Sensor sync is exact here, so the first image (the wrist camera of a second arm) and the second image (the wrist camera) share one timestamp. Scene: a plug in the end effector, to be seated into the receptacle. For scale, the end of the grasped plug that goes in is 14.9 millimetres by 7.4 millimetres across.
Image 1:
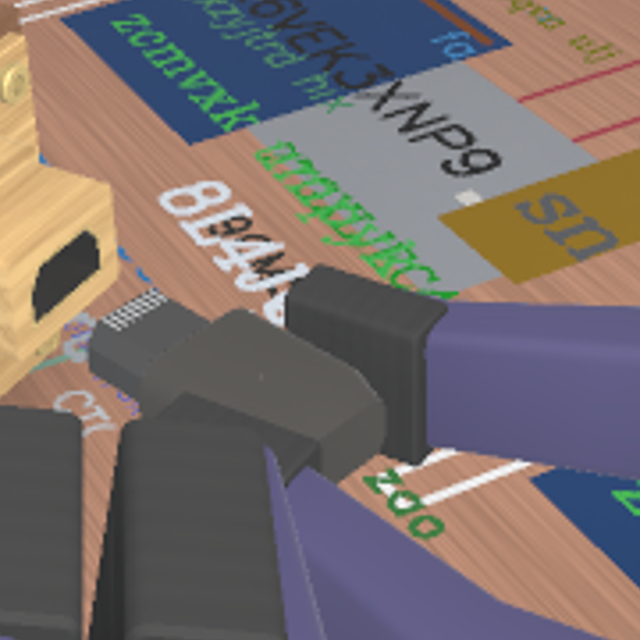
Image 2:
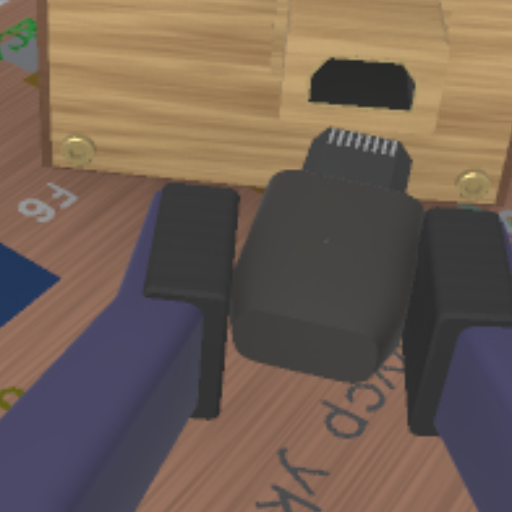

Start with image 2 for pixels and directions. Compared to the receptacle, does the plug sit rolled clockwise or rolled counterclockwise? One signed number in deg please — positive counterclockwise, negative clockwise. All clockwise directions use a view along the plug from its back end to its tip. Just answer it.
-1

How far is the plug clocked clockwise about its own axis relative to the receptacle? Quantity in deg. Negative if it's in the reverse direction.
+1

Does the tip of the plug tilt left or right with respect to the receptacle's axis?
Right

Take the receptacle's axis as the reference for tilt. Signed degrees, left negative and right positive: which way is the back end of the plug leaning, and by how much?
-11°

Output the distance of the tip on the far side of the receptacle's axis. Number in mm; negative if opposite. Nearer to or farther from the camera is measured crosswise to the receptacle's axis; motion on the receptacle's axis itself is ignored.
+5.9

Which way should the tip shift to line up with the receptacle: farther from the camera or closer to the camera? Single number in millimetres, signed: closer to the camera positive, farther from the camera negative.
+5.9

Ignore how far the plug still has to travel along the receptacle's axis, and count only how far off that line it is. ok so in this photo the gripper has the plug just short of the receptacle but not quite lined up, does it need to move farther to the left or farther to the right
farther to the right

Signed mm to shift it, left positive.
-0.7 mm
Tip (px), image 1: x=125, y=324
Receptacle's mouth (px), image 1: x=65, y=271
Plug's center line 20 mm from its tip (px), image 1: x=228, y=386
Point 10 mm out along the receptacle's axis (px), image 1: x=123, y=291
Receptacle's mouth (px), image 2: x=363, y=84
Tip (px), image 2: x=361, y=153
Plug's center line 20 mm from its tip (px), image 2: x=336, y=241
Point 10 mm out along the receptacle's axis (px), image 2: x=365, y=121
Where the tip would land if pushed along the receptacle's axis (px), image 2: x=360, y=116
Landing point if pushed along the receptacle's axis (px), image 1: x=70, y=305
